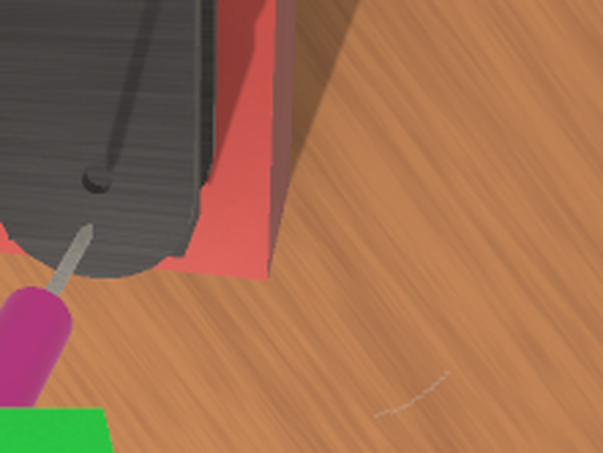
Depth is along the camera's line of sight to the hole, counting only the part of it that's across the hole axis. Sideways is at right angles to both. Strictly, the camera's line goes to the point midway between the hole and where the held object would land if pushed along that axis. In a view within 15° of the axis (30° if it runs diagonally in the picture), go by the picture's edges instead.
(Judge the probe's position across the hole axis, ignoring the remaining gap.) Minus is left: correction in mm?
-2.7 mm

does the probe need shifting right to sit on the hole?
no

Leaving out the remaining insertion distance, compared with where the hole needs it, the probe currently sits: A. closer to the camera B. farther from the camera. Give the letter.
B

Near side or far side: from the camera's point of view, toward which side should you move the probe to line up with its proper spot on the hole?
Near side
